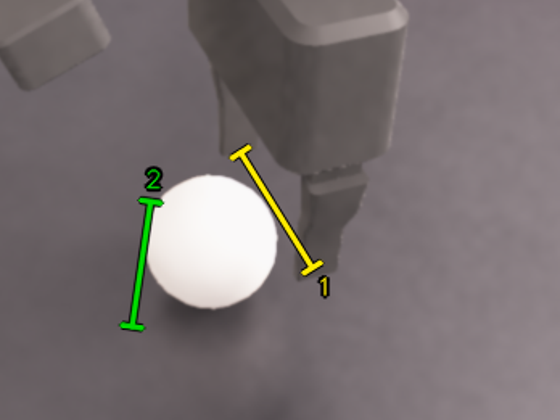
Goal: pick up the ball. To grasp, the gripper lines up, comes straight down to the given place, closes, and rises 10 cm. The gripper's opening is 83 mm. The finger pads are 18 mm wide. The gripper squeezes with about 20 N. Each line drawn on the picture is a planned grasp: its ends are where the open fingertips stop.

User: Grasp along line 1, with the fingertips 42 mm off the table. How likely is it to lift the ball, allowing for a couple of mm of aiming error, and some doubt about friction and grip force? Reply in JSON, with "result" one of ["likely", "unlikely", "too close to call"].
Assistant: {"result": "unlikely"}
